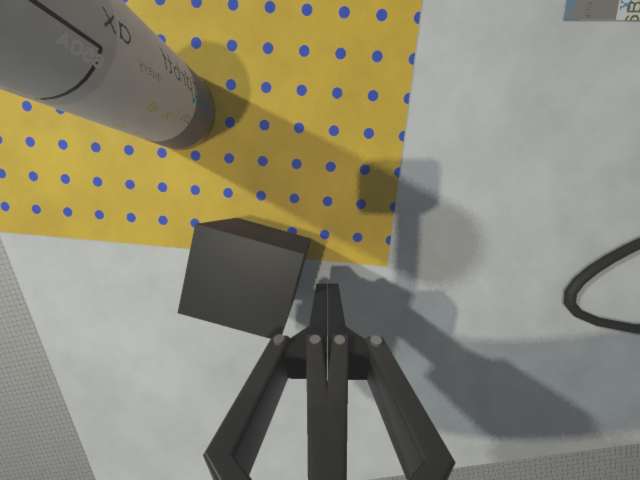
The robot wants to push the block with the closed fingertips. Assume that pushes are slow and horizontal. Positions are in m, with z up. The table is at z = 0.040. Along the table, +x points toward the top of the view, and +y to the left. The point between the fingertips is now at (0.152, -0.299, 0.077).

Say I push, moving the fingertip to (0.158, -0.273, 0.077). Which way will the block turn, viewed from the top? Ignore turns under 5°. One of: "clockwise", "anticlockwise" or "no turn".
no turn
